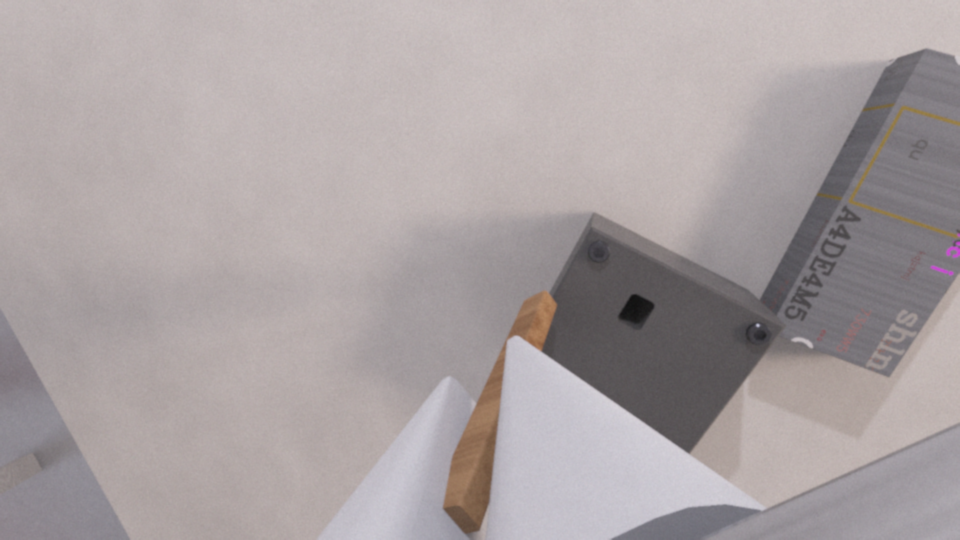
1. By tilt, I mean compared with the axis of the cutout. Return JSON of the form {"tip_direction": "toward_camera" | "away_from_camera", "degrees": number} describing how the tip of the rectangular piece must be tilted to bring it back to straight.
{"tip_direction": "away_from_camera", "degrees": 14}
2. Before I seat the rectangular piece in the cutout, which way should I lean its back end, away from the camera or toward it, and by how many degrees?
Toward the camera, by 14 degrees.
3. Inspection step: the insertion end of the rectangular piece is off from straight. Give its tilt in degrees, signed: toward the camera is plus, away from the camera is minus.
14°
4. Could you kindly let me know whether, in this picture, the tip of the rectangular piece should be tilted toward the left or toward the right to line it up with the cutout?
The tip should be tilted toward the left.
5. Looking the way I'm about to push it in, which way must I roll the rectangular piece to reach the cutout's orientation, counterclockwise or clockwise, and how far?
Counterclockwise, 30°.
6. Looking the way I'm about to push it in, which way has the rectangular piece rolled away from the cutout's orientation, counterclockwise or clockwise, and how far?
Clockwise, 30°.
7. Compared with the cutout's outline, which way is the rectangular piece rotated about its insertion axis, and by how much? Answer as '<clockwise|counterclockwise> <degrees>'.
clockwise 30
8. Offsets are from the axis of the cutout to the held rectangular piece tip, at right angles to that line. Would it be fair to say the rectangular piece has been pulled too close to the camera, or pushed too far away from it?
pulled
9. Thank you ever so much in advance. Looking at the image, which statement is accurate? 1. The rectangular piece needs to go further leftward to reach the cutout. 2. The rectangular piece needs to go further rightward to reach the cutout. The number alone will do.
2
